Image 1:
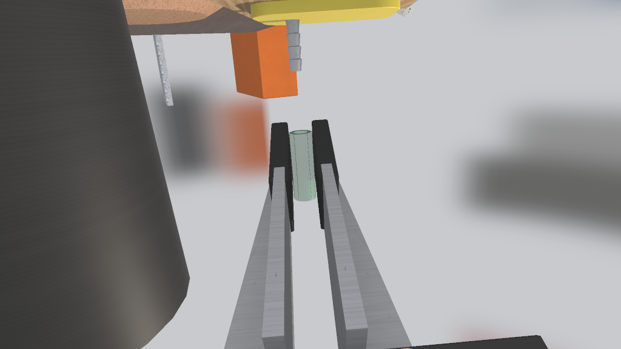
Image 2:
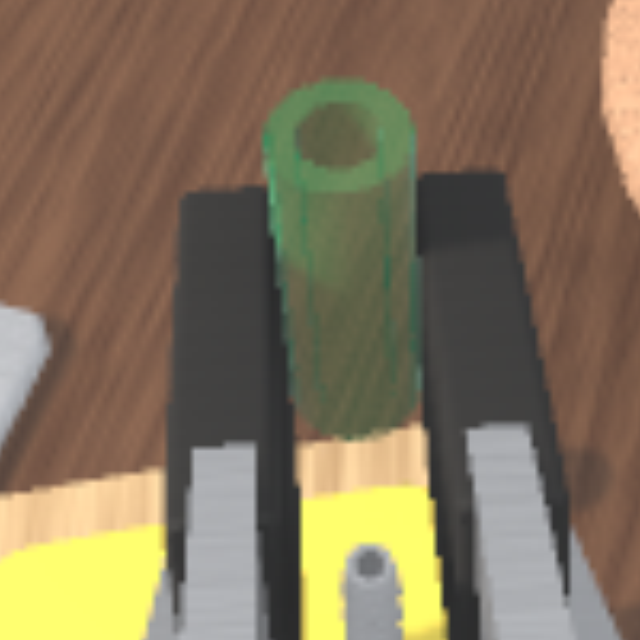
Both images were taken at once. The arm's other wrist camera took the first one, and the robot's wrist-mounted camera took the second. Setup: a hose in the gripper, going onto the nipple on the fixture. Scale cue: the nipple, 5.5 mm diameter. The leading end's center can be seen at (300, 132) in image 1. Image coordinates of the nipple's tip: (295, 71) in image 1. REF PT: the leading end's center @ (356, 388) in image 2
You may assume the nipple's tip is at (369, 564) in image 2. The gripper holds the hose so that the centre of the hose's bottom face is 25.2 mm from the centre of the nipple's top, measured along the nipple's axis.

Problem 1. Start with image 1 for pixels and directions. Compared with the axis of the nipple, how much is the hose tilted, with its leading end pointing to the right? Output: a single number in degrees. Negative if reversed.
0
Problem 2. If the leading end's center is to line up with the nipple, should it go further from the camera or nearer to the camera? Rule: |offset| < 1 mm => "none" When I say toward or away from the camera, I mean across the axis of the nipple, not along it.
Nearer
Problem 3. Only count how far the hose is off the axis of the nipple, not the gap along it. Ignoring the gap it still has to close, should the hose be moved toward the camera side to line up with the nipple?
Yes
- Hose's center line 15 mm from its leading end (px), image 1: (302, 165)
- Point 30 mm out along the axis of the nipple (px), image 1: (300, 143)
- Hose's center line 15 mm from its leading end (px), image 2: (348, 271)
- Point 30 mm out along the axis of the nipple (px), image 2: (357, 368)
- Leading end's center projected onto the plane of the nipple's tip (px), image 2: (366, 549)
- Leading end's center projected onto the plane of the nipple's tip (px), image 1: (296, 71)
